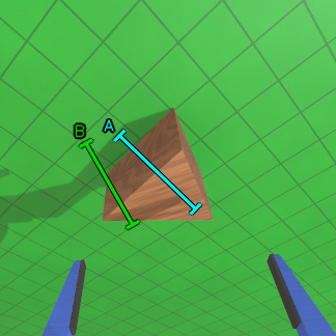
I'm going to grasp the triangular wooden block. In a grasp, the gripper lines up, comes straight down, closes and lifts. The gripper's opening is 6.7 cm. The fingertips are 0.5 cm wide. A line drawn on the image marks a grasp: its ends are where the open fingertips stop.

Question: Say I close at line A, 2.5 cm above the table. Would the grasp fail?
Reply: No
